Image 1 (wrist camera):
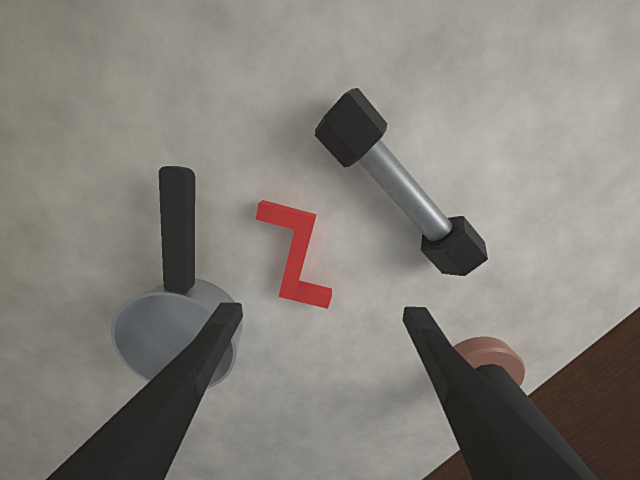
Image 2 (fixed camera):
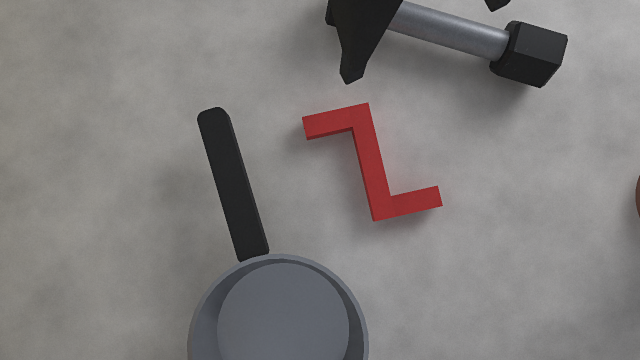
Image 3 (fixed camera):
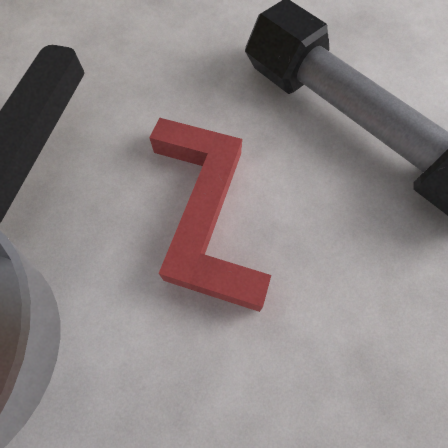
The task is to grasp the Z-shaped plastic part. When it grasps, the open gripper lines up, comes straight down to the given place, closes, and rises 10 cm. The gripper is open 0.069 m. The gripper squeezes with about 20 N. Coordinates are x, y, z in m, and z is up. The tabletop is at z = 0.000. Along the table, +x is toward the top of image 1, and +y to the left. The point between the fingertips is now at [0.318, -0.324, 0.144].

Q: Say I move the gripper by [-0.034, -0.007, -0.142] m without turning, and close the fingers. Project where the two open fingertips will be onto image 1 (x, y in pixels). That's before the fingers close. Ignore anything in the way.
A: [297, 254] and [363, 256]

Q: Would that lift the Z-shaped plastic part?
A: No.

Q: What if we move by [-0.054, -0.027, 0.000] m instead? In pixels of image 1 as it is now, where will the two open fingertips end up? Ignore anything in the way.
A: [307, 400] and [444, 404]

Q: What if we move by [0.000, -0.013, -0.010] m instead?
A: [276, 297] and [423, 300]
